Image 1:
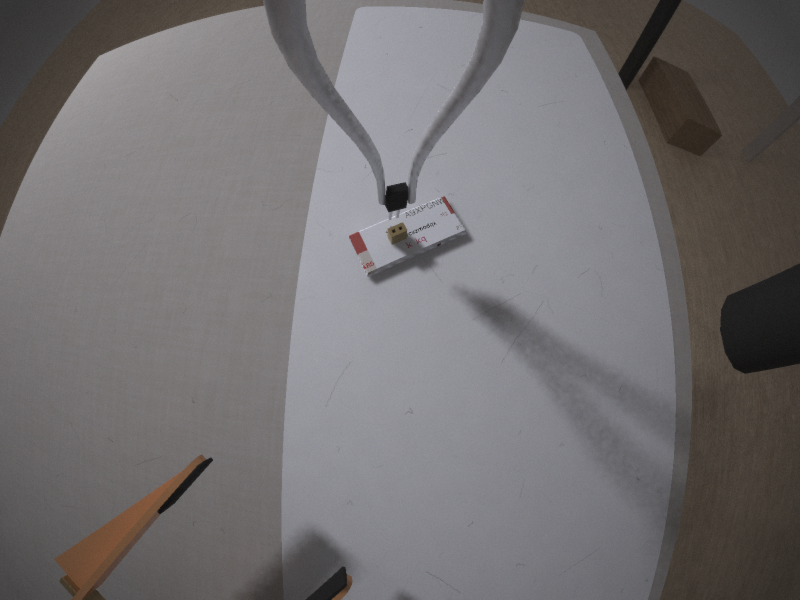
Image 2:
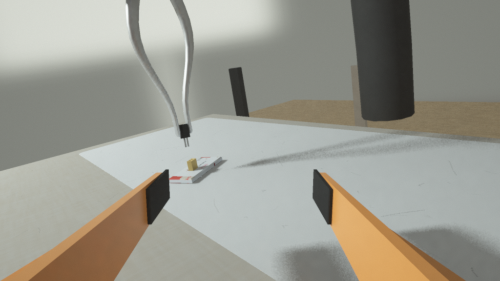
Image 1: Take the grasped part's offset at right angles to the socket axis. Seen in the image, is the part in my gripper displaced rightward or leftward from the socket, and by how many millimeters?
Leftward, 2 mm

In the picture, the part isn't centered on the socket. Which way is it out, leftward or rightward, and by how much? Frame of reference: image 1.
Leftward, 2 mm

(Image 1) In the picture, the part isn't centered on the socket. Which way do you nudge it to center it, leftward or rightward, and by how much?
Rightward, 2 mm

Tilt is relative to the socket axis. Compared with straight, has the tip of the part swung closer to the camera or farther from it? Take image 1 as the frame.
closer

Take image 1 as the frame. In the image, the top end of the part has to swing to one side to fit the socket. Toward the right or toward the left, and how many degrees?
Toward the left, 6°

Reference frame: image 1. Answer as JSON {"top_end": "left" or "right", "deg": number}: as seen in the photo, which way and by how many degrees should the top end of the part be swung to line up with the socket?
{"top_end": "left", "deg": 6}
